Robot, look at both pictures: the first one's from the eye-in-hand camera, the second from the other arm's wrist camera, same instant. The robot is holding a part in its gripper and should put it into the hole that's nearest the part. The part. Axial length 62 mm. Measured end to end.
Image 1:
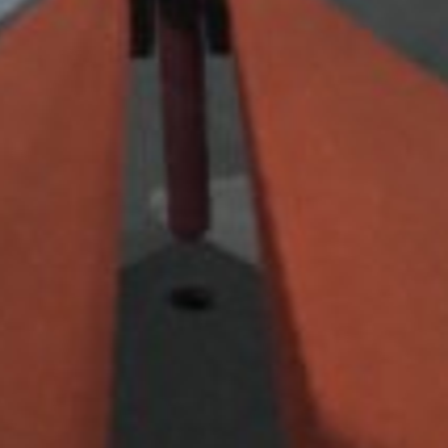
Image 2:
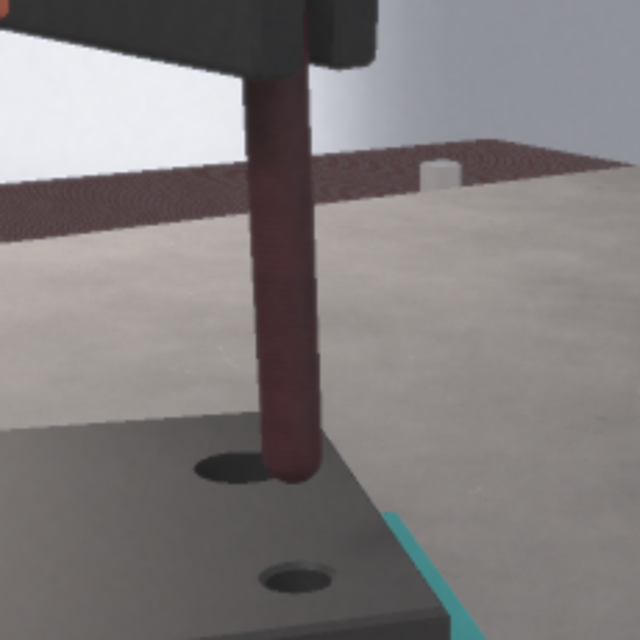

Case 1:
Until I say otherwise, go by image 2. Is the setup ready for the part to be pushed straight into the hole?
Yes. It's lined up and straight, so push it straight in.
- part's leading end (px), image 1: (190,238)
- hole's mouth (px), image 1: (192,294)
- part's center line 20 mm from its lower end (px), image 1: (183,102)
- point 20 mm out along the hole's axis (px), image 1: (187,167)
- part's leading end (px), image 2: (293,481)
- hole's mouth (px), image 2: (298,576)
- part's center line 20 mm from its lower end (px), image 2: (283,252)
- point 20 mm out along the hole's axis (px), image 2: (287,361)
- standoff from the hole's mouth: 9.2 mm
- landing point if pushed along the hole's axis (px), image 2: (298,577)
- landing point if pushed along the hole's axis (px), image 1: (192,294)
